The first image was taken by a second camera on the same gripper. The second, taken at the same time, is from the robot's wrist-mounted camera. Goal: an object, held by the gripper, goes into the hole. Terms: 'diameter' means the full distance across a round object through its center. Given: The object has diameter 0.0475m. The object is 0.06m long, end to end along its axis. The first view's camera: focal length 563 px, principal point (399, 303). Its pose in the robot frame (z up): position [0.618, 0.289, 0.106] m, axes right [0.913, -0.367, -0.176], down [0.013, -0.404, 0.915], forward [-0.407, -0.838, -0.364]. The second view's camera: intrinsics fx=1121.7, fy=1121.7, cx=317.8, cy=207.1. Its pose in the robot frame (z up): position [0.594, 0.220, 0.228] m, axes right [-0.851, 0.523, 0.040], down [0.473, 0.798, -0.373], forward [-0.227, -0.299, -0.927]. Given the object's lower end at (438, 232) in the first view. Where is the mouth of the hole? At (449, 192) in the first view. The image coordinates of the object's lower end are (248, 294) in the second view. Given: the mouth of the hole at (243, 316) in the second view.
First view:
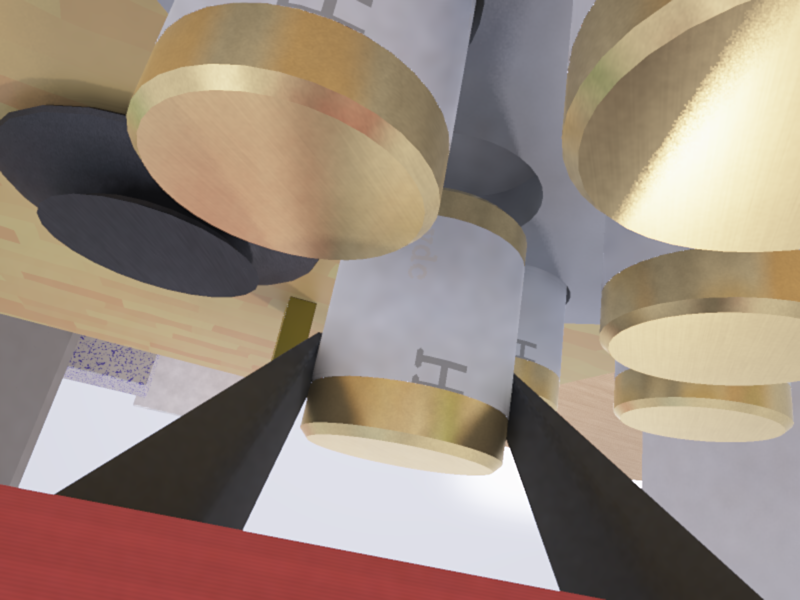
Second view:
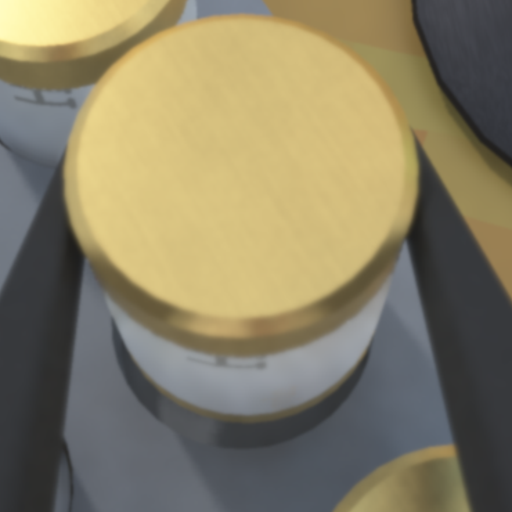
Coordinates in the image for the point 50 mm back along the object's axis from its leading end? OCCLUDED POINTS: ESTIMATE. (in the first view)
(406, 414)
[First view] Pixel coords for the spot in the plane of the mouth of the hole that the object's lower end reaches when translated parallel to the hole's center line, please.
(445, 192)
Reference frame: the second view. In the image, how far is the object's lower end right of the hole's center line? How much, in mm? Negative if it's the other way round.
1.2
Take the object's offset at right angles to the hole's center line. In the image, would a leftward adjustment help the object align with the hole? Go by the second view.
Yes
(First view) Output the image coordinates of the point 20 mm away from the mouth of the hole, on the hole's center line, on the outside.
(438, 256)
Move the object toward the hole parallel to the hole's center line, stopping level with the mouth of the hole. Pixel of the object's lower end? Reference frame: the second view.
(250, 314)
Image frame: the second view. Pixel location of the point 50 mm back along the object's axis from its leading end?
(243, 189)
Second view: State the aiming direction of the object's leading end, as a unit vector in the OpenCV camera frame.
[-0.04, 0.37, 0.93]
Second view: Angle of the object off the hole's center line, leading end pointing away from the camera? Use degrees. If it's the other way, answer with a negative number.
0
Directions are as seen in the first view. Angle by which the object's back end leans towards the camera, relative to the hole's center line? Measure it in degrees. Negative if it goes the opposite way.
0
